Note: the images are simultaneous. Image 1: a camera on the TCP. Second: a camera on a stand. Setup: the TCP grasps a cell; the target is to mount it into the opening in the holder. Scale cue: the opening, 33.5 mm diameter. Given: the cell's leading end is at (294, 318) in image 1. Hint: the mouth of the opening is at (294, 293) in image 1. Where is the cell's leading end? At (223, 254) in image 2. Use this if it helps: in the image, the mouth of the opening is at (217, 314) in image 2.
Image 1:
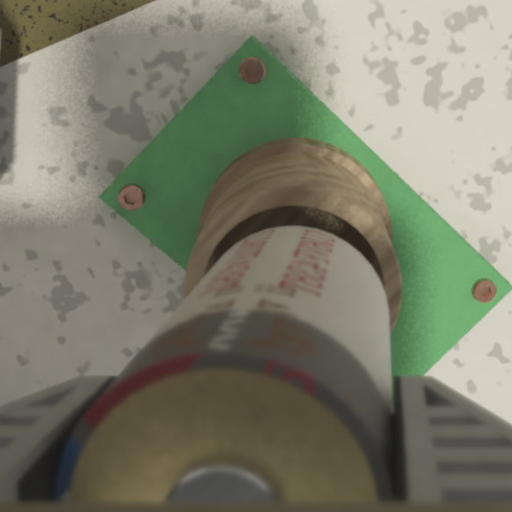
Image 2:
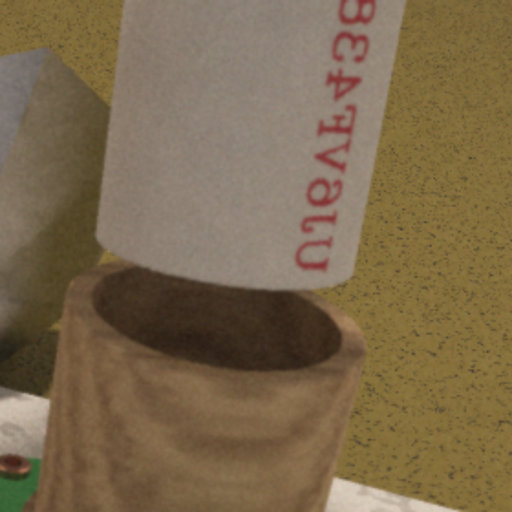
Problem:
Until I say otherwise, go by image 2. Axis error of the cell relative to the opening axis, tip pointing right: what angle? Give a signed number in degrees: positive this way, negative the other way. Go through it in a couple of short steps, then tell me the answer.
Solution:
Tip at (223, 254)
20 mm back along its center line: (249, 93)
If it were straight, that would be at (255, 98)
The difference has a component of 6.9 px left
At about 8.25 px/mm, that's 6.9 / 8.25 = 0.8 mm
Its back end leans asin(0.8 / 20) = 2° that way, so its tip points right
So: +2
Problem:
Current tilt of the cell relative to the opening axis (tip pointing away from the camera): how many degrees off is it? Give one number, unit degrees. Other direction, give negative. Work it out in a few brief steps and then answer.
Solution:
Tip at (223, 254)
20 mm back along its center line: (249, 93)
If it were straight, that would be at (255, 98)
The difference has a component of 4.8 px away from the camera
At about 2.07 px/mm, that's 4.8 / 2.07 = 2.3 mm
Its back end leans asin(2.3 / 20) = 7° that way, so its tip points towards the camera
So: -7
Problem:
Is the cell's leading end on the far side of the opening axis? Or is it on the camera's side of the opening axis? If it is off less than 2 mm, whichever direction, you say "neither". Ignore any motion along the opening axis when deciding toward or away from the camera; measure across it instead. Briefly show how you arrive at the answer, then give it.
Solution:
Image 2: tip at (223, 254), opening at (217, 314)
Image 1: tip at (294, 318), opening at (294, 293)
Let g be the gap along the axis, d the offset away from image 2's camera, and s the offset to the right in image 2
s ≈ -0.7 mm
In image 2 it looks 7.6 mm out along the axis: 0.93 g + 0.37 d = 7.6
In image 1 it looks 4.3 mm out along the axis: 0.35 g - 0.77 d - 0.53 s = 4.3
Solving: g = 8.6 mm, d = -1.2 mm
So: neither
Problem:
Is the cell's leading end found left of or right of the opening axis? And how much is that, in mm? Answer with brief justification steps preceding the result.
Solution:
Tip at (223, 254), opening at (217, 314)
Gap along the axis ≈ 8.7 mm
Pushed straight in, it lands at (211, 317)
Its miss has a component of 5.3 px left
Scale that way ≈ 7.65 px/mm
Offset = 5.3 / 7.65 = 0.7 mm
So: 0.7 mm left
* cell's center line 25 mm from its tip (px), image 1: (274, 373)
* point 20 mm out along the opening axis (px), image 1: (292, 338)
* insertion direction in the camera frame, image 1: [-0.10, -0.22, 0.97]
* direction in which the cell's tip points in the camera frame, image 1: [0.00, -0.15, 0.99]
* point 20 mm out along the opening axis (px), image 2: (247, 166)
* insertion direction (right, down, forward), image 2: [-0.16, 0.84, 0.52]
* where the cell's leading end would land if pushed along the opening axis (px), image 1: (294, 300)
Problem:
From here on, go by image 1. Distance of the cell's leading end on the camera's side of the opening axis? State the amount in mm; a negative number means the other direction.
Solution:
-1.4
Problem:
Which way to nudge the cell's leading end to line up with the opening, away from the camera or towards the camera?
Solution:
towards
